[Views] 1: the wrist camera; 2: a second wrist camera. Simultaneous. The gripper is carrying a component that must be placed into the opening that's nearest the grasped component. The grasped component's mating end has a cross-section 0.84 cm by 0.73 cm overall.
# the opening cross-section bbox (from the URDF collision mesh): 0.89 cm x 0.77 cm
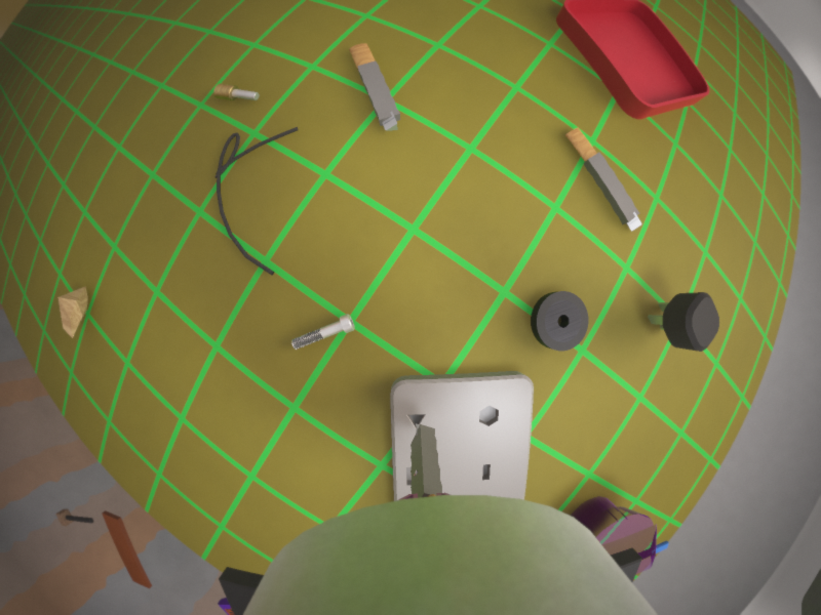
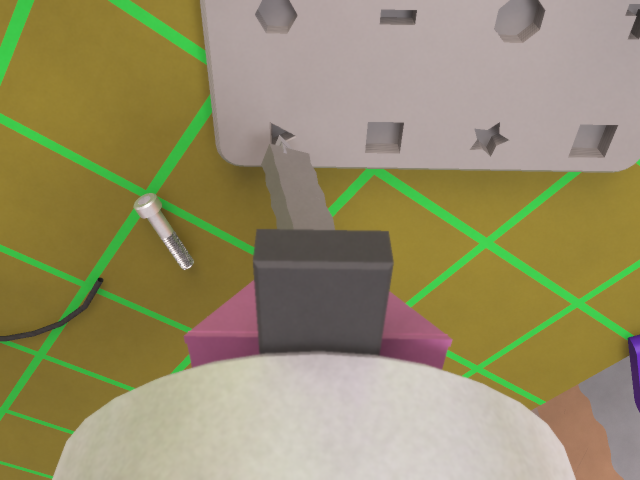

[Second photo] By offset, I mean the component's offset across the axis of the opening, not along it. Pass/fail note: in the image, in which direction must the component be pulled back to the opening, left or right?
Left
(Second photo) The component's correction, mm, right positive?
-1.1 mm
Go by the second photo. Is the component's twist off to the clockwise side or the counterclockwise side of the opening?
clockwise
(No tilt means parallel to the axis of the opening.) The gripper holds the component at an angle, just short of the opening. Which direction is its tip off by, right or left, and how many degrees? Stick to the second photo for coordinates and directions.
Left, 12 degrees
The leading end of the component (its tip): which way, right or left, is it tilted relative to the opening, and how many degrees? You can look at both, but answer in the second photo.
Left, 12°
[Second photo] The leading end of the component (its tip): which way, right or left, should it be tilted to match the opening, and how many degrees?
Right, 12°
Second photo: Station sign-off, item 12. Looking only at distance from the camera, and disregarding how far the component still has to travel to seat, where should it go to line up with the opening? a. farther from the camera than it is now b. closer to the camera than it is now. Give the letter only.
a
